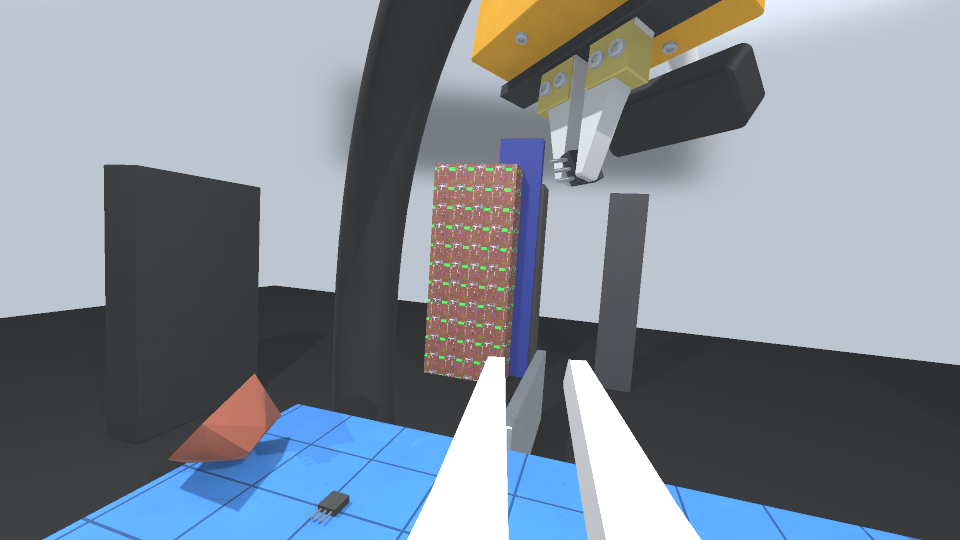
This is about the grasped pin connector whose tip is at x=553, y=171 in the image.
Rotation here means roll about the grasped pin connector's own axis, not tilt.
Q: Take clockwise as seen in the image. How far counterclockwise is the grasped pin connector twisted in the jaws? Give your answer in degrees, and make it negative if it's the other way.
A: 14.1
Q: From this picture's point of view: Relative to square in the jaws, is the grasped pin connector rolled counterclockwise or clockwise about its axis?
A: Counterclockwise
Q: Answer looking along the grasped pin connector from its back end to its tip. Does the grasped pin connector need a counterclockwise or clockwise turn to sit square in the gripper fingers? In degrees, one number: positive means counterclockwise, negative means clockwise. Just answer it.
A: 14.1
